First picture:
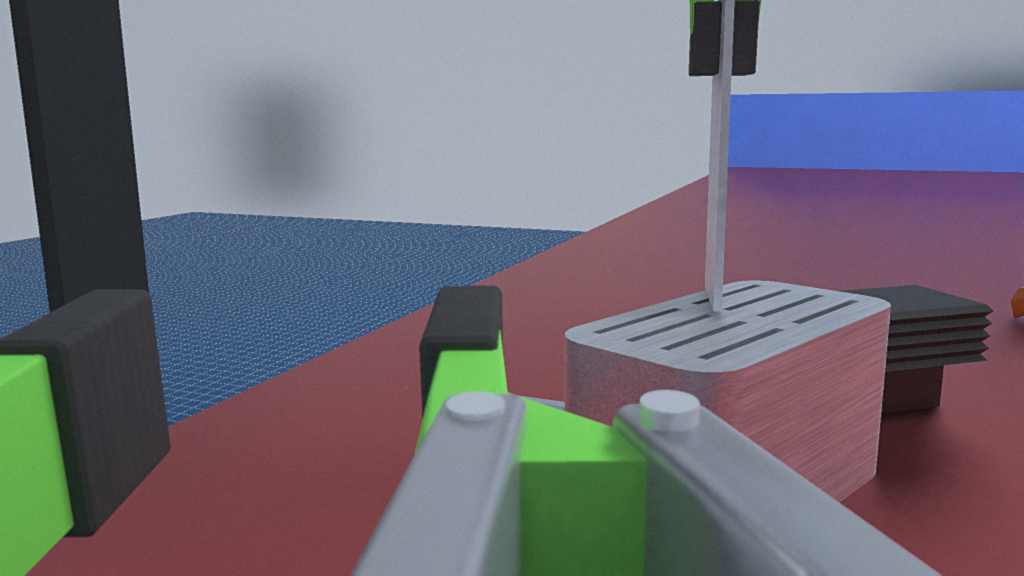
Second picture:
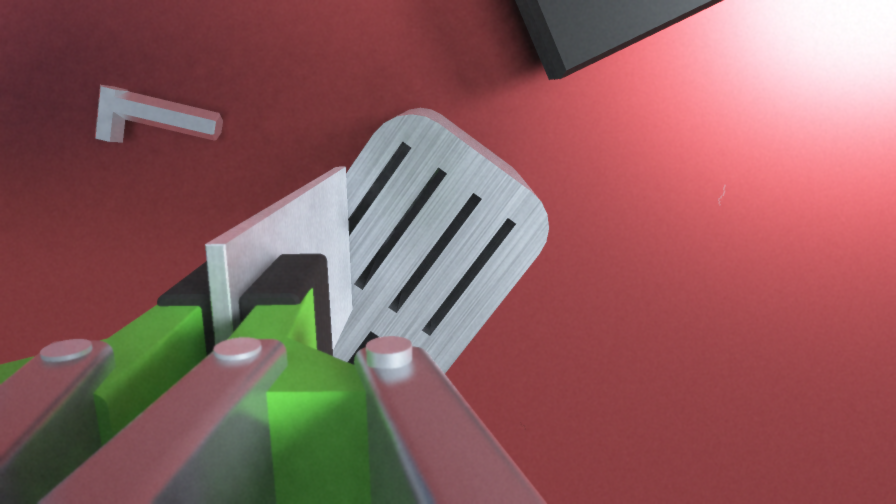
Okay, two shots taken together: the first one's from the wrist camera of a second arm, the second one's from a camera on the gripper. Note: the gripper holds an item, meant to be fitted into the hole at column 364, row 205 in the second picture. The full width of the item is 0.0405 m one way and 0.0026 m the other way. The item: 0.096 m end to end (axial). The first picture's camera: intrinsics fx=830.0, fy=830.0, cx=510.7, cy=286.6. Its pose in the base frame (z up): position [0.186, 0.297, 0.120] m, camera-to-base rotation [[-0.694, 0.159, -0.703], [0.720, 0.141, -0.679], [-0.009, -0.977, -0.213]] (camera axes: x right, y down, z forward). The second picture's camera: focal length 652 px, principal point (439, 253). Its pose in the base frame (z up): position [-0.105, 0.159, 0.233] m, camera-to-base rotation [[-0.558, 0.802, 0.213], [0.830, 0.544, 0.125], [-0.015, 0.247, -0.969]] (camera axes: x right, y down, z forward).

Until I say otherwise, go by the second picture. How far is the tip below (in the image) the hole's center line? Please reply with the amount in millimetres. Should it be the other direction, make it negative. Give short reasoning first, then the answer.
Tip at (344, 239), hole at (364, 205)
Gap along the axis ≈ 0.4 mm
Pushed straight in, it lands at (344, 239)
Its miss has a component of 34.1 px down in the image
Scale that way ≈ 3.55 px/mm
Offset = 34.1 / 3.55 = 9.6 mm
Answer: 9.6
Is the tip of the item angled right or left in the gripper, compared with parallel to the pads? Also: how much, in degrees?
0 degrees
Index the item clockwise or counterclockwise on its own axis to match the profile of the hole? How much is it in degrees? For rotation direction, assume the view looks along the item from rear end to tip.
37 degrees clockwise
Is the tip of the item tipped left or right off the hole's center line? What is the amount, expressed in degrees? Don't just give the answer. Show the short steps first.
Tip at (344, 239)
20 mm back along its center line: (331, 256)
If it were straight, that would be at (332, 258)
The difference has a component of 0.3 px left
At about 4.02 px/mm, that's 0.3 / 4.02 = 0.1 mm
Its rear end leans asin(0.1 / 20) = 0° that way
Answer: 0 degrees
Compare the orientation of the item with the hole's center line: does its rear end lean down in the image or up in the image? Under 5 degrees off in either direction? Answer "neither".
neither
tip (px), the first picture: (712, 298)
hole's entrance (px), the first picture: (727, 294)
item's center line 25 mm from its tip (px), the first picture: (715, 224)
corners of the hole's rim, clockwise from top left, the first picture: (690, 303), (754, 284), (762, 285), (698, 304)
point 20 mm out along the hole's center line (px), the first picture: (730, 236)
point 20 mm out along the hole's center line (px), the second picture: (354, 219)
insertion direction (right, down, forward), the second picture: [0.02, -0.25, 0.97]
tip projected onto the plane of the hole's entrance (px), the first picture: (712, 299)
